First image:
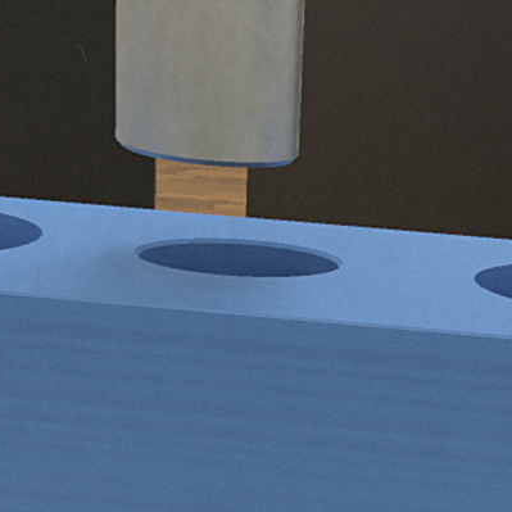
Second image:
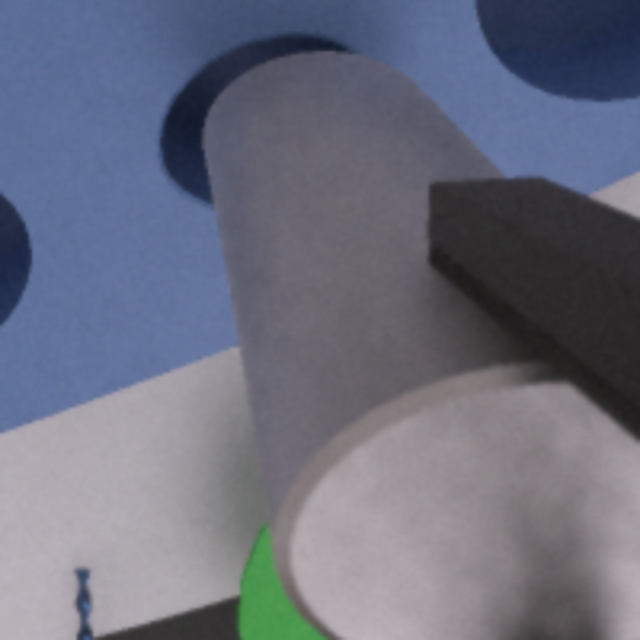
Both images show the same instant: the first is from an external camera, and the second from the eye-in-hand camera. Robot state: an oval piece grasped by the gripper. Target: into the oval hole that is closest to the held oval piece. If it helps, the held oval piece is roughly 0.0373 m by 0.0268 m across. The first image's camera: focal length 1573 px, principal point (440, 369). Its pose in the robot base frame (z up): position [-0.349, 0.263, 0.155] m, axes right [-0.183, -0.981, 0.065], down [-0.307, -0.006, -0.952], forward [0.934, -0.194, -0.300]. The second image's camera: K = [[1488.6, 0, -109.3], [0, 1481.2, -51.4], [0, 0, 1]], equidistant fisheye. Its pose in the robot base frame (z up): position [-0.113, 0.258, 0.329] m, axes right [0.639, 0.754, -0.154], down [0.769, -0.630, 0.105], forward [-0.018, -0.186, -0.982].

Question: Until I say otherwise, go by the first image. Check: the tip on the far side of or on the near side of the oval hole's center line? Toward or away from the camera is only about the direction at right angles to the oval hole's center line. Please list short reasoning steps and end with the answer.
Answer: The first image: tip at (206, 151), oval hole at (239, 256)
The second image: tip at (320, 134), oval hole at (269, 123)
Let g be the gap along the axis, d the offset away from the first image's camera, and s the offset to the right in the first image
s ≈ -6.6 mm
In the first image it looks 19.5 mm out along the axis: 0.97 g + 0.24 d = 19.5
In the second image it looks 4.7 mm out along the axis: 0.24 g + 0.95 d + 0.2 s = 4.7
Solving: g = 19.8 mm, d = 1.3 mm
Answer: far side

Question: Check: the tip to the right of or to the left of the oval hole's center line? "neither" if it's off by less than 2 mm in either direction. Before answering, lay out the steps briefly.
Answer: Tip at (206, 151), oval hole at (239, 256)
Gap along the axis ≈ 19.8 mm
Pushed straight in, it lands at (204, 254)
Its miss has a component of 34.7 px left
Scale that way ≈ 5.26 px/mm
Offset = 34.7 / 5.26 = 6.6 mm
Answer: left

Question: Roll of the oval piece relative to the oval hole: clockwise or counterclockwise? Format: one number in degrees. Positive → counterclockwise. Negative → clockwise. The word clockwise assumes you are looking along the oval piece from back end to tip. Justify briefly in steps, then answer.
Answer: Across its tip, its midline runs from (133, 138) to (283, 165)
Matched to the oval hole, that would run from (117, 143) to (296, 159)
So it's rolled about 23° clockwise
Answer: -23
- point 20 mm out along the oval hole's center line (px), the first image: (241, 153)
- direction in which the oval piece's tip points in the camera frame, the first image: [-0.07, 0.95, 0.31]
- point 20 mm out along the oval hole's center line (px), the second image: (281, 152)
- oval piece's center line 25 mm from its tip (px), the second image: (341, 173)
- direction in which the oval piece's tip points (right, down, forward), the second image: [0.16, -0.10, 0.98]
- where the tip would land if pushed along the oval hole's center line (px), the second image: (305, 107)

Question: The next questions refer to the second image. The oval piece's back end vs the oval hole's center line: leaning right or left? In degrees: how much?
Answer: 0°
